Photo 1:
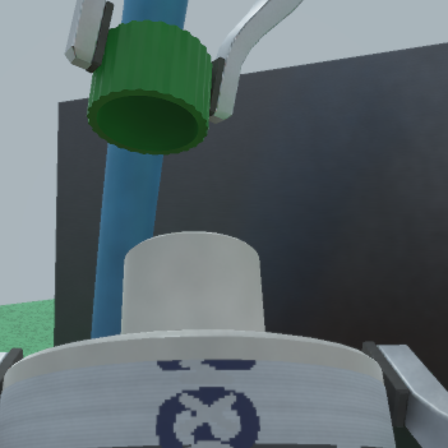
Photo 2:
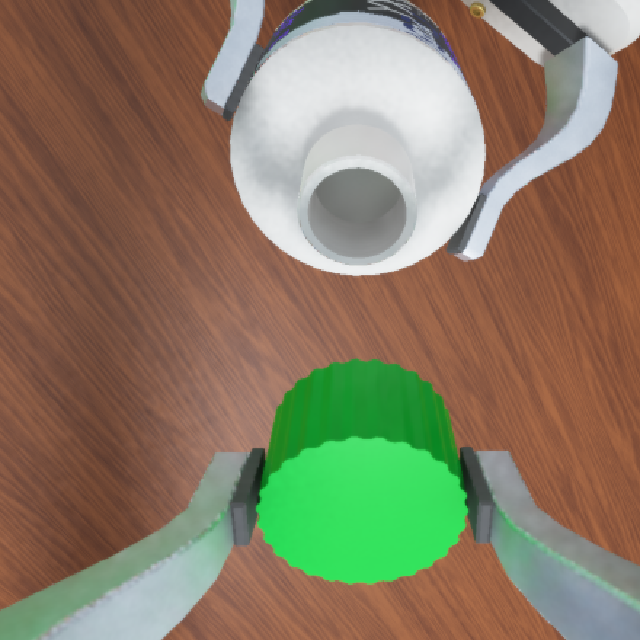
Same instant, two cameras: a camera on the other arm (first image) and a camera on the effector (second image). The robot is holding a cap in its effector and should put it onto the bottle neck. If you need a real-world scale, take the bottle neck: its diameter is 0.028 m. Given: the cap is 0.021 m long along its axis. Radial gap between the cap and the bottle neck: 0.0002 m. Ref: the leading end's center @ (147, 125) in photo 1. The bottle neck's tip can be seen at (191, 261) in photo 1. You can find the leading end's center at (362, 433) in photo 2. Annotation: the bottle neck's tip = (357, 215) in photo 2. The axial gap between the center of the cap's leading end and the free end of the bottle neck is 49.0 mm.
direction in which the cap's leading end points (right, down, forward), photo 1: [-0.06, 0.96, -0.29]
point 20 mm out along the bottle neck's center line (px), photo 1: (190, 181)
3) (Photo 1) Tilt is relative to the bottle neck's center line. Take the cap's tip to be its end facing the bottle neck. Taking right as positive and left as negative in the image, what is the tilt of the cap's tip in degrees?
-4°
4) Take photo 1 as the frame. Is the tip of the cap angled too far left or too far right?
Too far left
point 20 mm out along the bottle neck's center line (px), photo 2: (356, 262)
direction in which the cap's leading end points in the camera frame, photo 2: [-0.03, -0.54, 0.84]
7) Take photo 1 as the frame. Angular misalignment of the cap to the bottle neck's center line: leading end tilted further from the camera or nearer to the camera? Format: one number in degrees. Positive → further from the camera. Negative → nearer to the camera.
8
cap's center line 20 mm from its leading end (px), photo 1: (154, 65)
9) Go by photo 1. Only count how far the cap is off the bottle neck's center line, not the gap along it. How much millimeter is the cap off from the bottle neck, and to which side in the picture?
10.8 mm to the left
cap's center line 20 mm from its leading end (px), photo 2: (363, 513)
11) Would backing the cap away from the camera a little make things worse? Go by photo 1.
Yes
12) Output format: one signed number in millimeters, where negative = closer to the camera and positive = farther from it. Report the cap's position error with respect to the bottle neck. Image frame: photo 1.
16.5
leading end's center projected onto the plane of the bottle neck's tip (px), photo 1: (143, 289)
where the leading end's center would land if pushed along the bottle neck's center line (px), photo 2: (363, 286)
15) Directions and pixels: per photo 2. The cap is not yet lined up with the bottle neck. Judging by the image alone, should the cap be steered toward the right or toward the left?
Toward the left
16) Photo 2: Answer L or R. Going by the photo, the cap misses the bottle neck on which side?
R
